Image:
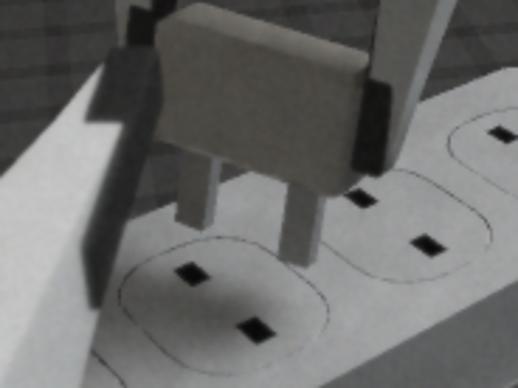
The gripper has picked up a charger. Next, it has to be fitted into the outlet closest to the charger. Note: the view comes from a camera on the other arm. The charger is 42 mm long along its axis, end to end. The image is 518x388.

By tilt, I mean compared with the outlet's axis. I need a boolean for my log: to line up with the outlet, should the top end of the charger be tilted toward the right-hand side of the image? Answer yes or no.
no

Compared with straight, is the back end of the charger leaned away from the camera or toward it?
Away from the camera

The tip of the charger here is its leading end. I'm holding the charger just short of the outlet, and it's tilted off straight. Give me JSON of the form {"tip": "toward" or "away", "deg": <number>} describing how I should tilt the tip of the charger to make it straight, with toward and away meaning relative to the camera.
{"tip": "away", "deg": 6}

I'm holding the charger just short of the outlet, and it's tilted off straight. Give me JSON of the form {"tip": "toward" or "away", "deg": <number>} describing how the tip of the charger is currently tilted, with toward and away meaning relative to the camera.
{"tip": "toward", "deg": 6}

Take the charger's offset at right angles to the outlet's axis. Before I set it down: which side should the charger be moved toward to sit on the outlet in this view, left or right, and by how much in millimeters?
Left, 4.5 millimeters

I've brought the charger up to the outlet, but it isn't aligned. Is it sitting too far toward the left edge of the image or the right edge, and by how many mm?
The right edge, 4.5 mm

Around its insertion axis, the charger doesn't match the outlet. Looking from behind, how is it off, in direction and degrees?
Counter-clockwise by 26°

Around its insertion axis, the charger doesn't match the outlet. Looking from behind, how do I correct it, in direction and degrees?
Clockwise by 26°
